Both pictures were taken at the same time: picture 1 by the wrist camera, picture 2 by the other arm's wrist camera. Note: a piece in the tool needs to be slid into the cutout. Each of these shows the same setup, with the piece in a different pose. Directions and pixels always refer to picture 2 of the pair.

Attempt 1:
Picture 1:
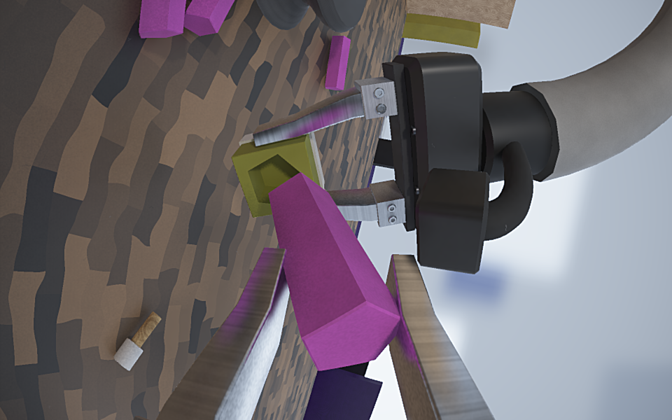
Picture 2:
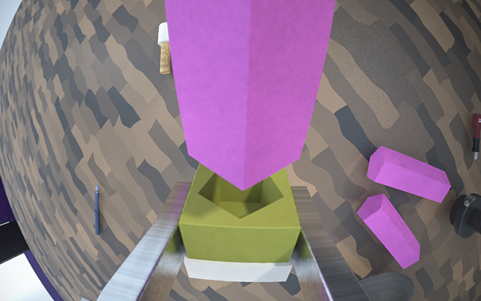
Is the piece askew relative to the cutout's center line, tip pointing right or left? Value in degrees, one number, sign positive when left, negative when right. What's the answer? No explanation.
0
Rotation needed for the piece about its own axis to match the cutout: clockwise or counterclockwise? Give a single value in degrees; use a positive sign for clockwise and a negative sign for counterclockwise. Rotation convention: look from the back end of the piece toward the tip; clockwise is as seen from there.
0
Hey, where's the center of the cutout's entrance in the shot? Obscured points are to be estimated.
(241, 186)

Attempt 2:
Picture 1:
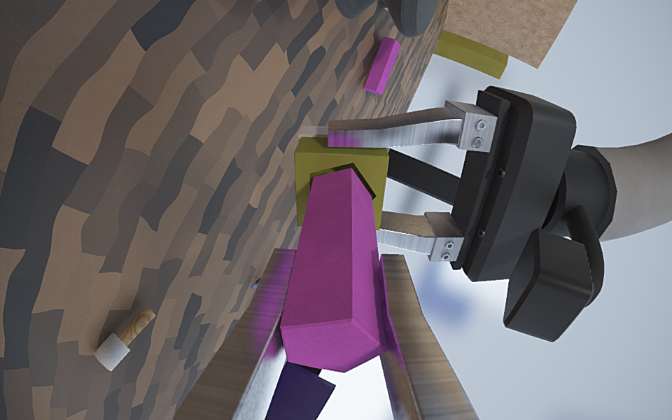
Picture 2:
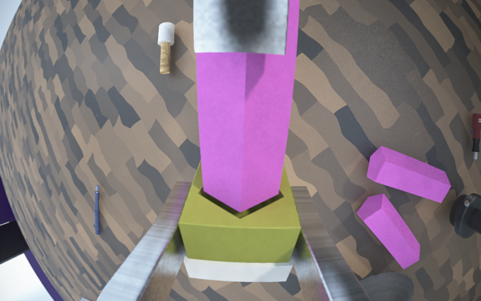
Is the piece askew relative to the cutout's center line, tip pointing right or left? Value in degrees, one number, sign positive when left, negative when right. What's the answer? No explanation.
0
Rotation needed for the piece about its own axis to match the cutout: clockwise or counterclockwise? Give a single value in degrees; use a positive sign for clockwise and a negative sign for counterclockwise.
0
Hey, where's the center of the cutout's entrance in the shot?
(241, 186)

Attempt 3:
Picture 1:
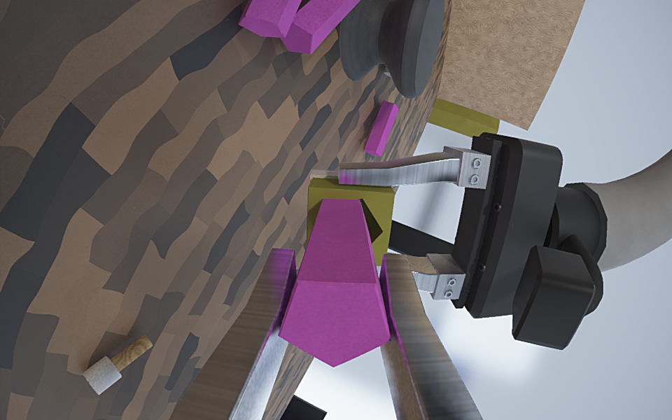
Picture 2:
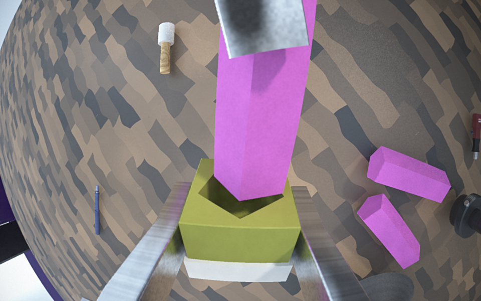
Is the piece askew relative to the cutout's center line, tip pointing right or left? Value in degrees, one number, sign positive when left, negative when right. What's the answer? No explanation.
3
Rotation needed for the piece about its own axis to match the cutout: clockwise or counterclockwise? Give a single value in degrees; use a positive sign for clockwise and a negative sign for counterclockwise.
-16
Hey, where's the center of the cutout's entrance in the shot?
(241, 186)

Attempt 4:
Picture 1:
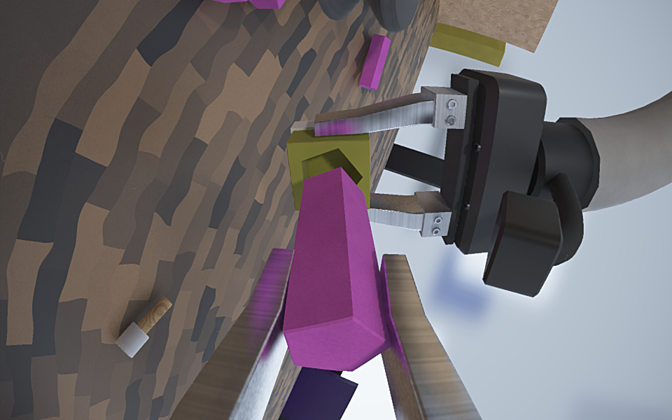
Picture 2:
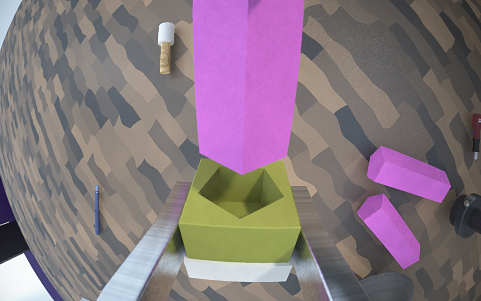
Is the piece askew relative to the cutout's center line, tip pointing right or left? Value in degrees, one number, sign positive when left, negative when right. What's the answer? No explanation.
0
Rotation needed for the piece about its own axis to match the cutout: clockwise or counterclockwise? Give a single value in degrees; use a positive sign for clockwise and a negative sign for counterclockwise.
0
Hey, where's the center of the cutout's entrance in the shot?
(241, 186)
